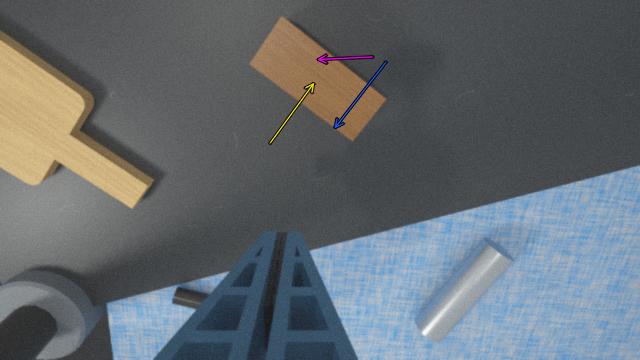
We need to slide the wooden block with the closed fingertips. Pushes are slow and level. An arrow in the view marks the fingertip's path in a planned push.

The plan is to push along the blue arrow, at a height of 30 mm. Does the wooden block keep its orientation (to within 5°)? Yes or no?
No
